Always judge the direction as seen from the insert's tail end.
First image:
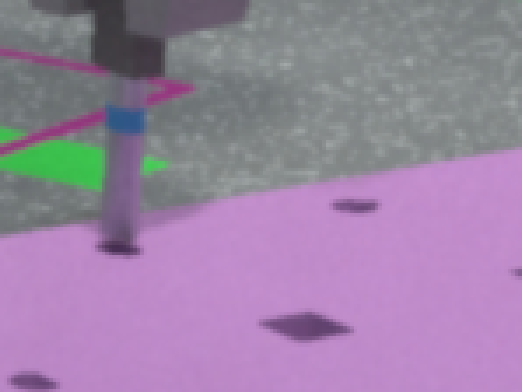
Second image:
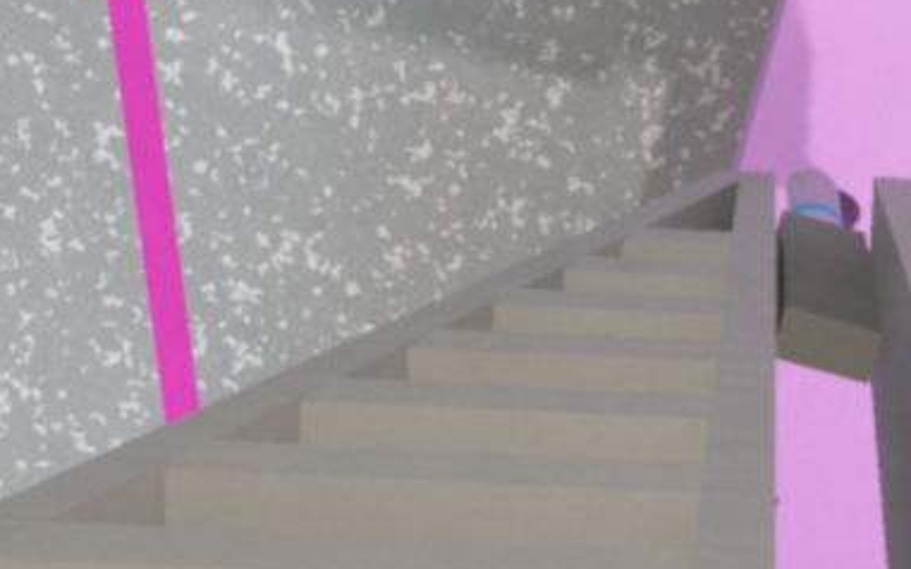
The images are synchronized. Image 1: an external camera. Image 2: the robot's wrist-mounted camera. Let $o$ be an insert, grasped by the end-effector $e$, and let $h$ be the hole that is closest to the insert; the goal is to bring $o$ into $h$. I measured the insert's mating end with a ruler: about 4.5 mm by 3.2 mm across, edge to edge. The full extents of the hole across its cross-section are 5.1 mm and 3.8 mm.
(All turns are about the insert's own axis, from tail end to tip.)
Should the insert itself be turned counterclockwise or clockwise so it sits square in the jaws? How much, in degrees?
counterclockwise, 14°

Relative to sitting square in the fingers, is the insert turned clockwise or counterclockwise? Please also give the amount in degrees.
clockwise, 14°
